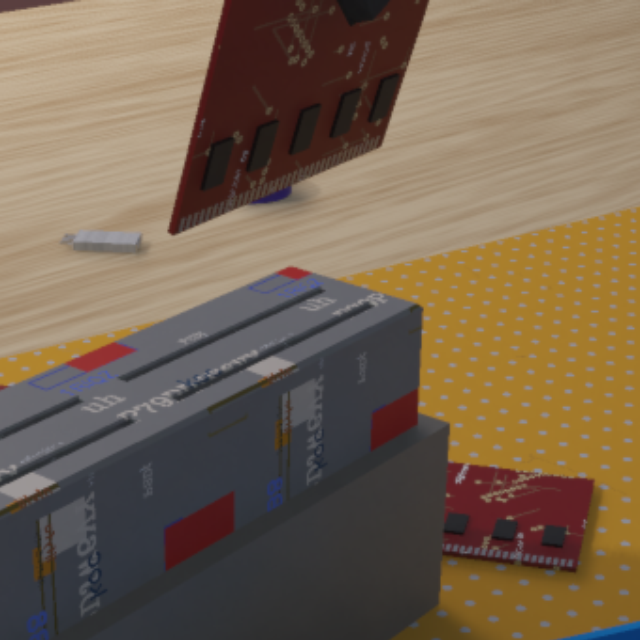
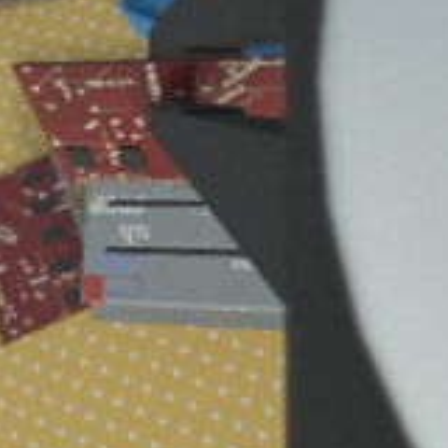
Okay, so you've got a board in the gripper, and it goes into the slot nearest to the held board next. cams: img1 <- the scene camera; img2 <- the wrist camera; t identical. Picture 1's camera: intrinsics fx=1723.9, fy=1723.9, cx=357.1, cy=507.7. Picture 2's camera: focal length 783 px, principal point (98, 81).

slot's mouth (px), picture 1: (280, 347)
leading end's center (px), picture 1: (281, 187)
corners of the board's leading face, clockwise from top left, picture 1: (172, 230), (372, 145), (377, 149), (177, 234)
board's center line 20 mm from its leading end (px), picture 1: (304, 107)
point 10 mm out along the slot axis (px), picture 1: (281, 306)
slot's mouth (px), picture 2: (216, 202)
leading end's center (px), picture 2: (196, 183)
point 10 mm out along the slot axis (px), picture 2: (211, 197)
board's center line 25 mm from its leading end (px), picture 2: (183, 133)
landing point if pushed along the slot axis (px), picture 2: (216, 203)
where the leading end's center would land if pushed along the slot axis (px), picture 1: (279, 347)
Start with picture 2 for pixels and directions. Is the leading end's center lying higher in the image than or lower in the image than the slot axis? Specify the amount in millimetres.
0 mm
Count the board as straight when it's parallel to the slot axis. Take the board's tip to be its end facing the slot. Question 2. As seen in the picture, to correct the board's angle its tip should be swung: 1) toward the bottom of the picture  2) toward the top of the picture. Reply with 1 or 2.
2
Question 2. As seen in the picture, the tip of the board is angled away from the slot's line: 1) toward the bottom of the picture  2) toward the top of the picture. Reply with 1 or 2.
1
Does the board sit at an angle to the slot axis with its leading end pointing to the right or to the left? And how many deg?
3° left
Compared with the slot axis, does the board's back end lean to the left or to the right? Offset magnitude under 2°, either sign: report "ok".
right
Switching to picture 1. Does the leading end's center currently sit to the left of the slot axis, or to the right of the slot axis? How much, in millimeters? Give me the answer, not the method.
0 mm
